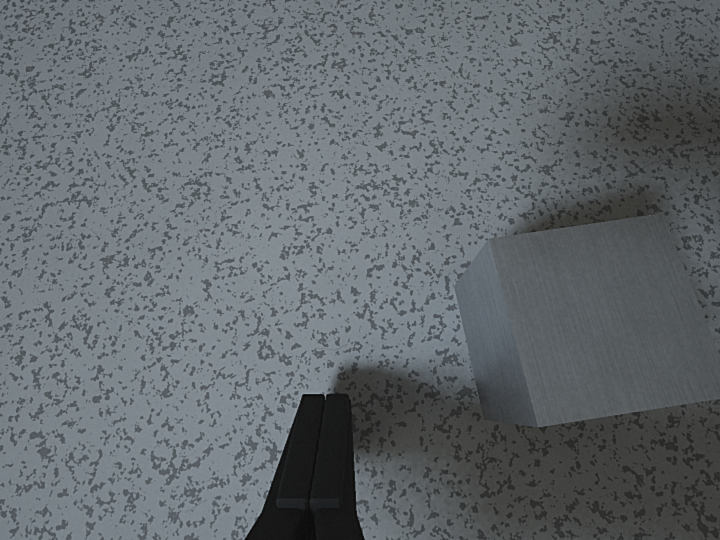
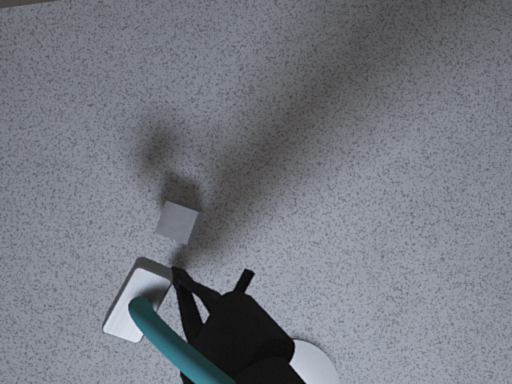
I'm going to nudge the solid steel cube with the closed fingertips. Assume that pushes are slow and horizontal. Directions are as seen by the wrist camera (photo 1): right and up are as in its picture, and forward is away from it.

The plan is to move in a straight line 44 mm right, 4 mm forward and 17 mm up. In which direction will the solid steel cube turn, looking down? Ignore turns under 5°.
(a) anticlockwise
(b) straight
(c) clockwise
b
